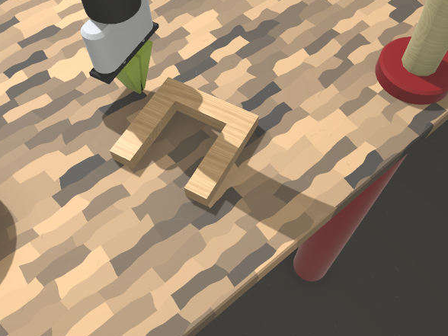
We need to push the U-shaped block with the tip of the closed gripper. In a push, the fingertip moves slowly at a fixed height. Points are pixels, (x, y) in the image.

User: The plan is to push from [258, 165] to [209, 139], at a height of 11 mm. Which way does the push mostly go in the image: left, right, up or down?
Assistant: left

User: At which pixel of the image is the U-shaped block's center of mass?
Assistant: [191, 130]

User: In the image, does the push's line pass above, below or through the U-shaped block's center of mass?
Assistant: Through it

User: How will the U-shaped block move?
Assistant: It slides along with almost no turn.
